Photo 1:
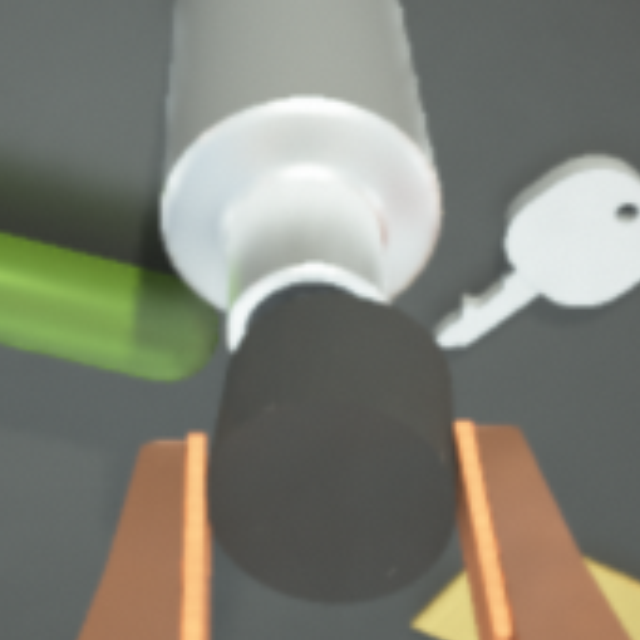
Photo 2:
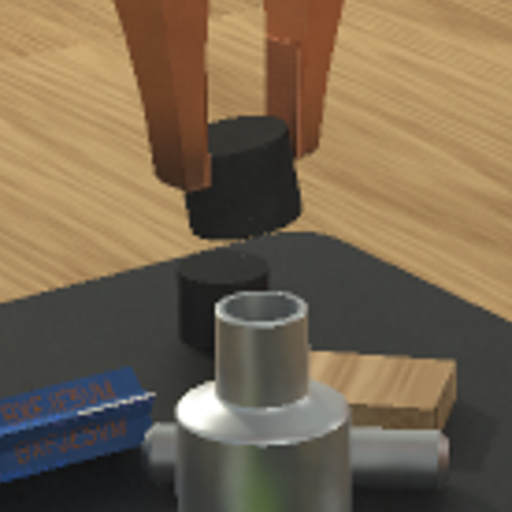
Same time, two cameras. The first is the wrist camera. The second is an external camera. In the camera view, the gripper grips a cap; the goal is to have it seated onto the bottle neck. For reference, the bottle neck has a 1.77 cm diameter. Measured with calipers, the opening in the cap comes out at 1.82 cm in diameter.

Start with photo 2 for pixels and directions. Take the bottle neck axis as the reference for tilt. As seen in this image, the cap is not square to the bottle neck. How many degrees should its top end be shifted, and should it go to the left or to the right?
9 degrees, to the right

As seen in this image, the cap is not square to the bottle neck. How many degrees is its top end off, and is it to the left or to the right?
9 degrees, to the left

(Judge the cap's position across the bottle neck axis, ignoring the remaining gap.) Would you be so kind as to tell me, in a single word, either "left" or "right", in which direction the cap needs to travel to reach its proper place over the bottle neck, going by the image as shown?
right

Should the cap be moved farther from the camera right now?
No

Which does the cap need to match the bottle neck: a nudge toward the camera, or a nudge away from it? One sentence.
It needs a nudge toward the camera.
